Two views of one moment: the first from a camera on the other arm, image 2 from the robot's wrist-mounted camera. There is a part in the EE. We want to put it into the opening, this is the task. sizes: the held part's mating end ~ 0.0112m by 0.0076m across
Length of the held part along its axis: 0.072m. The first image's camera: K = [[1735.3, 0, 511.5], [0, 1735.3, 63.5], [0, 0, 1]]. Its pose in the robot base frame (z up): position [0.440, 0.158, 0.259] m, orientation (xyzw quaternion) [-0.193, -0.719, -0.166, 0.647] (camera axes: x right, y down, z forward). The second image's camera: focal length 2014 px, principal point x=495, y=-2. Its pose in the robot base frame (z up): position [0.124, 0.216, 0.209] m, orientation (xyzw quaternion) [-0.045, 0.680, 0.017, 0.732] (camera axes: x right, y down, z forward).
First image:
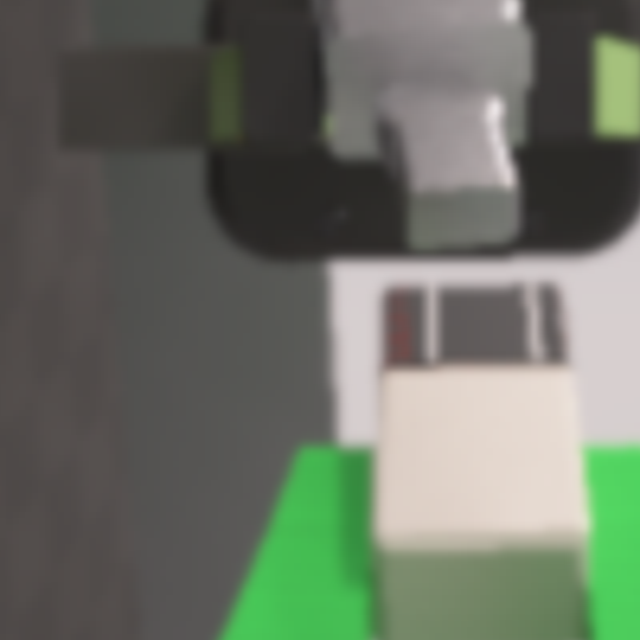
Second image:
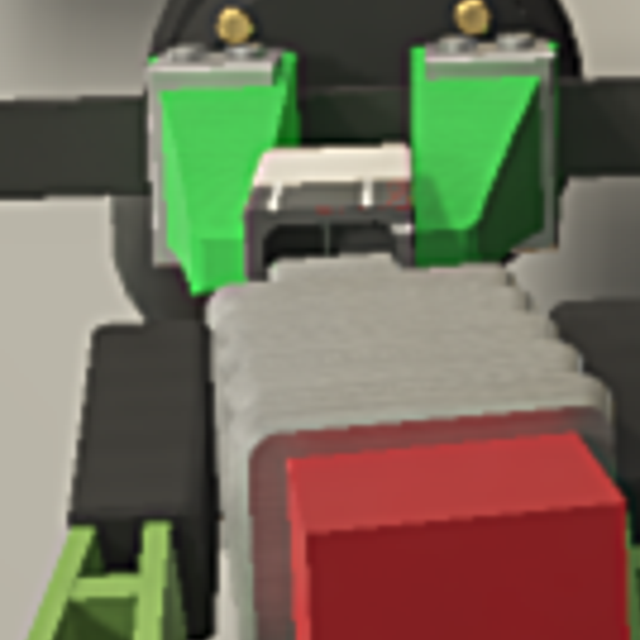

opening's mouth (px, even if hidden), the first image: x=473, y=337
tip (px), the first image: x=461, y=216
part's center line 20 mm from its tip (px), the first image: x=436, y=117
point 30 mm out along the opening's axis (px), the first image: x=467, y=164
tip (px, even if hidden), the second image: x=333, y=298
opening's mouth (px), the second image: x=330, y=269
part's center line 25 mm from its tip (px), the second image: x=366, y=377
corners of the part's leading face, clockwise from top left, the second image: x=270, y=262, x=392, y=253, x=395, y=333, x=274, y=343
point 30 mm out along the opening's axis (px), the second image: x=320, y=352
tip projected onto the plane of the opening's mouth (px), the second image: x=338, y=254
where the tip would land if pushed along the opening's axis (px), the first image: x=464, y=325
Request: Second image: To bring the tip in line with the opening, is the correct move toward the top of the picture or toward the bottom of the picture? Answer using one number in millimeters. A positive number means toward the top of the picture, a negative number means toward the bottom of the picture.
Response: -2
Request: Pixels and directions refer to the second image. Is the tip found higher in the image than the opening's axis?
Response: yes
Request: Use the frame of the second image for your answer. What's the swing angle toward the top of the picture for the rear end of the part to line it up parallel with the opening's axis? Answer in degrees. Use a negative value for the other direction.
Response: 0
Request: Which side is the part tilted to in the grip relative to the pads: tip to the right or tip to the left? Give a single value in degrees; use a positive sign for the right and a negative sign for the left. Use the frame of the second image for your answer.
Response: -7
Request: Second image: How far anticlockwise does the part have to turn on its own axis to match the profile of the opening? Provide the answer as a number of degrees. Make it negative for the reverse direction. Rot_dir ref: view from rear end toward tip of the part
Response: 0
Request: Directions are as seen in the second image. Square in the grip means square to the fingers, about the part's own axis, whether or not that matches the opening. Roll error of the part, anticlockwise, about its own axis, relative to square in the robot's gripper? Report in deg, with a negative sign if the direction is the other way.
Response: 0
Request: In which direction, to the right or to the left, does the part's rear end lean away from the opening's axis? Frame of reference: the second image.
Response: right
